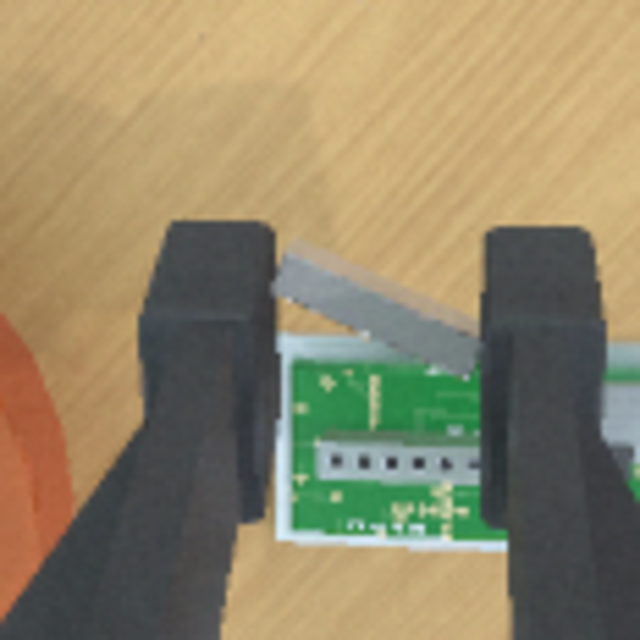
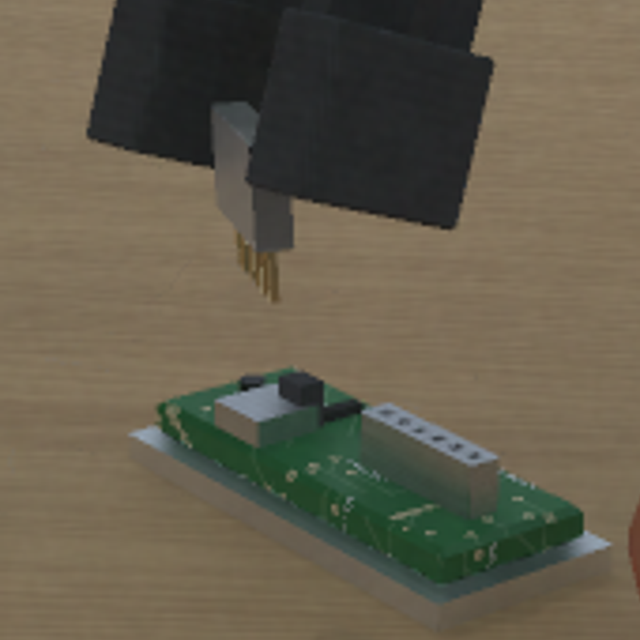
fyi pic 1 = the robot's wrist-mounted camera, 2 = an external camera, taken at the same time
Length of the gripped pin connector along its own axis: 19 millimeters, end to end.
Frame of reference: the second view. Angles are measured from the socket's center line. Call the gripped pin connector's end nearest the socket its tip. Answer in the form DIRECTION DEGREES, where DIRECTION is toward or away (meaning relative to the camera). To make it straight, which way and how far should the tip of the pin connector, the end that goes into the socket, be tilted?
away 3
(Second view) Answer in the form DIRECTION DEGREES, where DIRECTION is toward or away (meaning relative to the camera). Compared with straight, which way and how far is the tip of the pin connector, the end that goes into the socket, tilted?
toward 3
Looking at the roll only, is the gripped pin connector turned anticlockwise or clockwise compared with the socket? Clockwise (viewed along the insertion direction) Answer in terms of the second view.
Clockwise
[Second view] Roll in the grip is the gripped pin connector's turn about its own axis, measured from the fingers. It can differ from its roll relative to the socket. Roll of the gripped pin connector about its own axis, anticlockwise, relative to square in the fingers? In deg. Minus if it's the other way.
-24
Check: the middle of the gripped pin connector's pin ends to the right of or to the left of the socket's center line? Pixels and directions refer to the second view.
Left
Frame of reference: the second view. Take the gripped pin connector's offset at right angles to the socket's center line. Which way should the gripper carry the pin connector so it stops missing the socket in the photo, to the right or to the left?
It should carry it to the right.
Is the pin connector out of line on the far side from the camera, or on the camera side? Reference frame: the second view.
On the camera side, 16.3 mm.
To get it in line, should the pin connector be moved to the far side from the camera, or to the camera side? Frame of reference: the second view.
To the far side from the camera, 16.3 mm.
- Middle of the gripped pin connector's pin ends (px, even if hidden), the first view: [383, 289]
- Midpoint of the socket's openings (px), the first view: [404, 464]
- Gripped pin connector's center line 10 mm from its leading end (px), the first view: [379, 302]
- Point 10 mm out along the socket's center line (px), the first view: [395, 484]
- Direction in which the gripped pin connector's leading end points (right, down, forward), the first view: [-0.04, 0.04, 1.00]
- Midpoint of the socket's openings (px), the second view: [429, 433]
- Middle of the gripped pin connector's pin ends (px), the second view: [258, 282]
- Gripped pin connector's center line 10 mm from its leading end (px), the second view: [252, 199]
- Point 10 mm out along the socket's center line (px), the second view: [431, 360]
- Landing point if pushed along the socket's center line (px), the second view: [257, 483]
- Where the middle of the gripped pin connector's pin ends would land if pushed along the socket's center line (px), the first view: [408, 257]
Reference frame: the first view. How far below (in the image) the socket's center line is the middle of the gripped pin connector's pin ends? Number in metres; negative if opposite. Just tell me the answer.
-0.0267
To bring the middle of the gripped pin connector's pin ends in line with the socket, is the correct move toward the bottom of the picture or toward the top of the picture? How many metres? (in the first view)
0.0267 m down
